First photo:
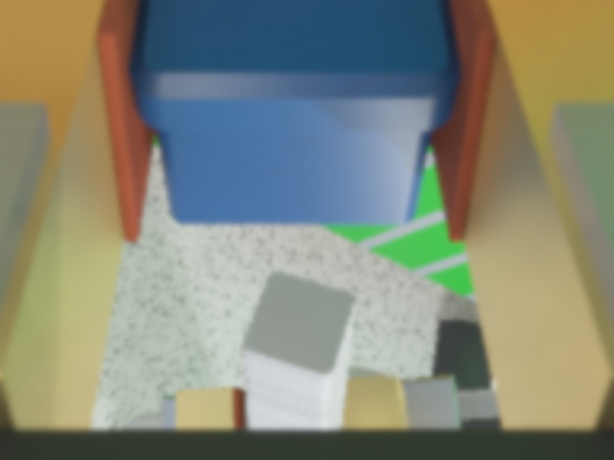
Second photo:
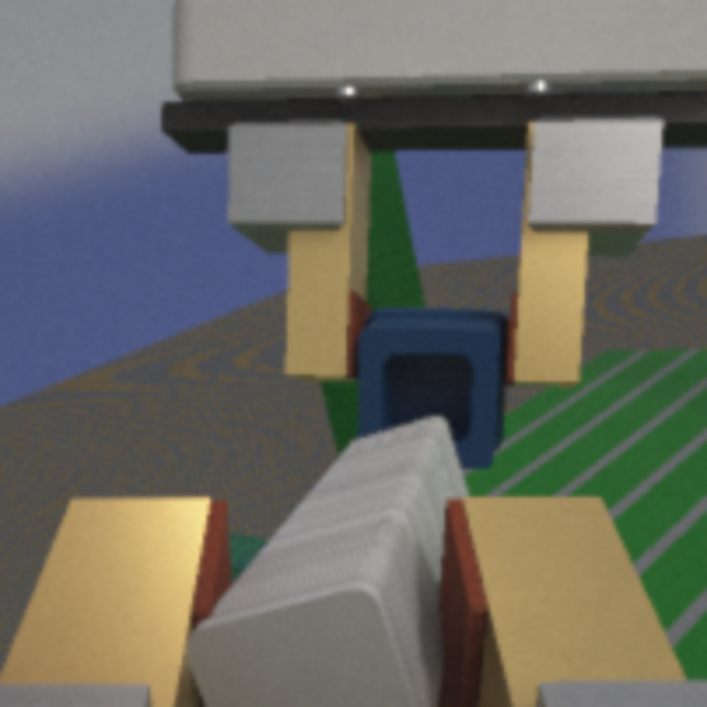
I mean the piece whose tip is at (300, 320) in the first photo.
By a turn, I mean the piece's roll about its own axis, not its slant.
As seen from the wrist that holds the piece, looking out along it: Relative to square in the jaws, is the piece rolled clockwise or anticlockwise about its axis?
Anticlockwise
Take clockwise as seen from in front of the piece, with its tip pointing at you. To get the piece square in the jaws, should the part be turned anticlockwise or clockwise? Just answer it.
Anticlockwise
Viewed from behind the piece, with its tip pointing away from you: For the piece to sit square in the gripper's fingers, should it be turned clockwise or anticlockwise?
Clockwise
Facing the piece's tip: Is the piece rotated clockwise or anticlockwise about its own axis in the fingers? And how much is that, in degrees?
18° clockwise
